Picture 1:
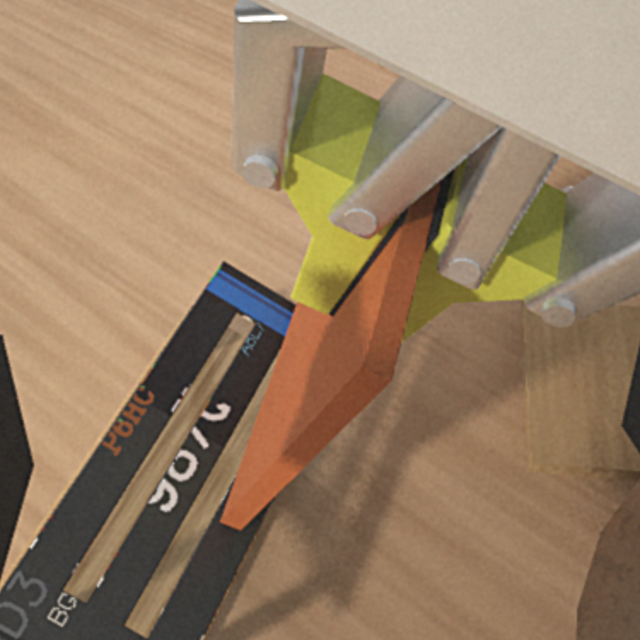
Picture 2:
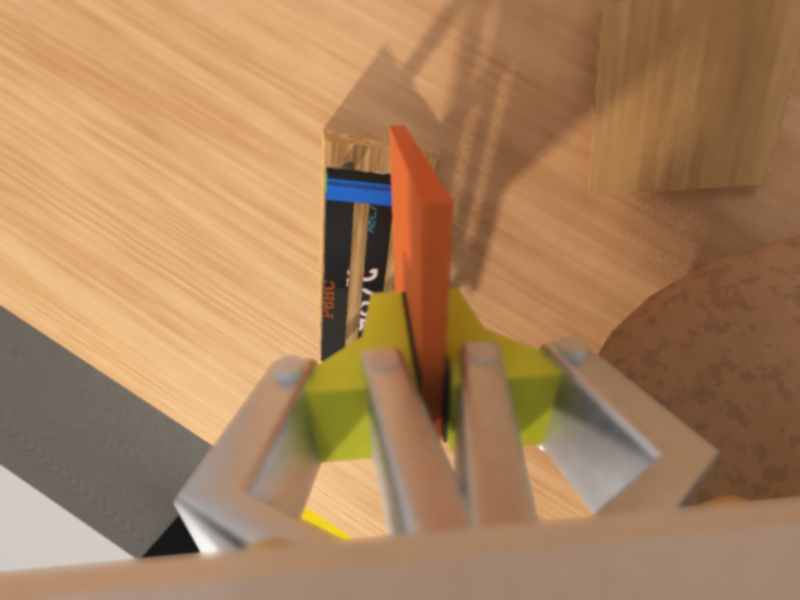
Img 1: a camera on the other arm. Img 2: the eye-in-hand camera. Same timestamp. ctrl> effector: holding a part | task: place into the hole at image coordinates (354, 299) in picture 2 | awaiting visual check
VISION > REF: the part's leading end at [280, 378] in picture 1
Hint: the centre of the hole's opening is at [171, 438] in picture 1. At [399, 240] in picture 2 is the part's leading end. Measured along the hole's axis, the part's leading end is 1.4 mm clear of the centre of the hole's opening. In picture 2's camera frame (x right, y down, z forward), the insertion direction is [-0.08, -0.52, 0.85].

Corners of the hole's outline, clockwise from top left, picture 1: [239, 309], [257, 320], [86, 603], [63, 589]
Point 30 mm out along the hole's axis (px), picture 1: [208, 372]
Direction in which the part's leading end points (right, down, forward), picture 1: [-0.33, 0.46, 0.82]
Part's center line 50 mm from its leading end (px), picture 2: [418, 333]
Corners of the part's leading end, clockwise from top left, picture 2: [389, 125], [404, 125], [407, 326], [395, 327]
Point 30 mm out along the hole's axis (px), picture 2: [352, 353]
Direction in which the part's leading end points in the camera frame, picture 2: [-0.08, -0.53, 0.85]
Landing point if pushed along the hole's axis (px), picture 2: [399, 239]
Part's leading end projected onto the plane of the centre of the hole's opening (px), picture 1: [278, 380]

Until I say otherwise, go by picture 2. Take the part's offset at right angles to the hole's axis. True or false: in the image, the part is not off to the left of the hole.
True

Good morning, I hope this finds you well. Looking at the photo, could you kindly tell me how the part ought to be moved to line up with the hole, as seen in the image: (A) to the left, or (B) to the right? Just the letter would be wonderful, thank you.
A

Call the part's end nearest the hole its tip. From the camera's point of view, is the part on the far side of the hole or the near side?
The near side

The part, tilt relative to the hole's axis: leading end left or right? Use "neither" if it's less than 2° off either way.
neither

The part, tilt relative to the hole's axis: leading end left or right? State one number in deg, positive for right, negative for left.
0

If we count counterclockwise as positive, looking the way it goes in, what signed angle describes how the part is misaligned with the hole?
9°

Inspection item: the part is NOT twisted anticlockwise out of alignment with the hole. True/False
False

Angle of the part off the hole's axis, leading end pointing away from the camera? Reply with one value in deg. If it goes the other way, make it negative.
0

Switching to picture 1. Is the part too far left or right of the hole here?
right

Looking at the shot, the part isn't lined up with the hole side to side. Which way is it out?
Right
